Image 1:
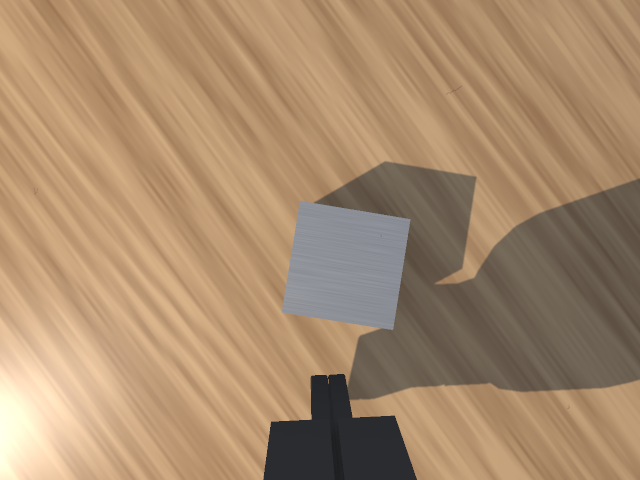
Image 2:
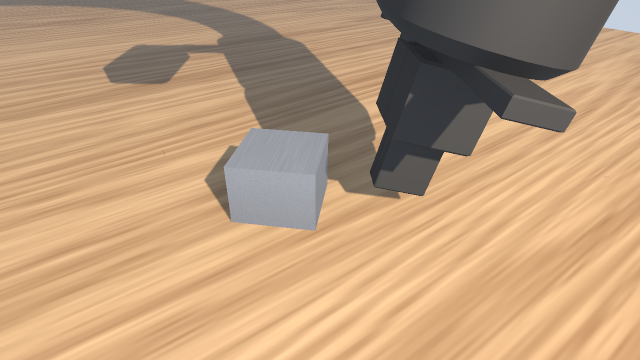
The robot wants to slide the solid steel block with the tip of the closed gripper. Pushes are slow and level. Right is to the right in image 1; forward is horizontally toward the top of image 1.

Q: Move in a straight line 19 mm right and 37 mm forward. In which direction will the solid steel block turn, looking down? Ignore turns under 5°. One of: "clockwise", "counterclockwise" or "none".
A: counterclockwise

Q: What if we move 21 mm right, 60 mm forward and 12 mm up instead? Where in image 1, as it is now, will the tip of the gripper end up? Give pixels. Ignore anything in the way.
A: (394, 233)
